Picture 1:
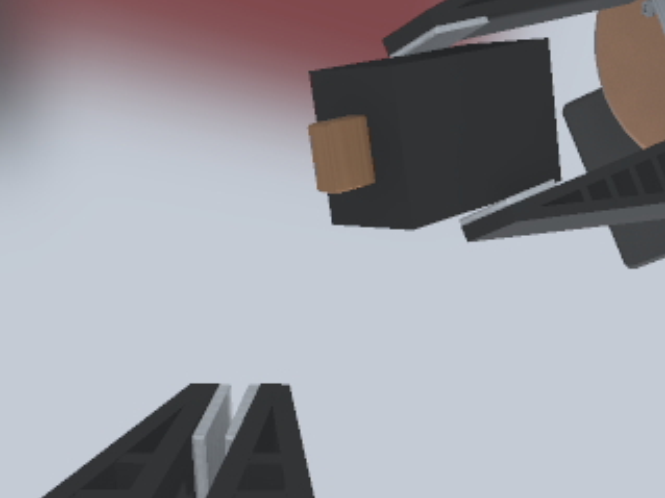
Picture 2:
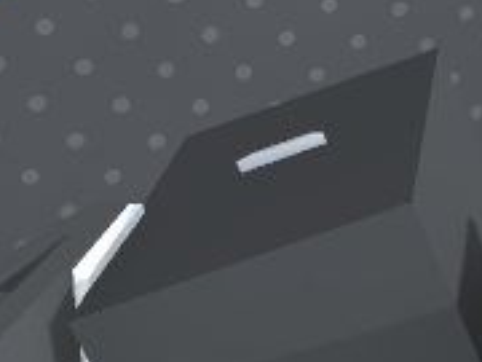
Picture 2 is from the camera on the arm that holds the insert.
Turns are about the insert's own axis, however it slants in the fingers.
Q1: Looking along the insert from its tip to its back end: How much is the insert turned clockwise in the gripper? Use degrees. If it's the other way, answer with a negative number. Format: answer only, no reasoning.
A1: 20

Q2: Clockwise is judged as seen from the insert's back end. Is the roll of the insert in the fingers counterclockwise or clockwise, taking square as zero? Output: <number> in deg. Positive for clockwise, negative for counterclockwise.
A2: -20

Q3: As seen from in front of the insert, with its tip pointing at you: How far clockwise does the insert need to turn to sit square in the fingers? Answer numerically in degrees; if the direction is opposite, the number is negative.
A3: -20

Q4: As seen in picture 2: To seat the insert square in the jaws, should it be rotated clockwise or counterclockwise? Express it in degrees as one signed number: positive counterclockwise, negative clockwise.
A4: -20
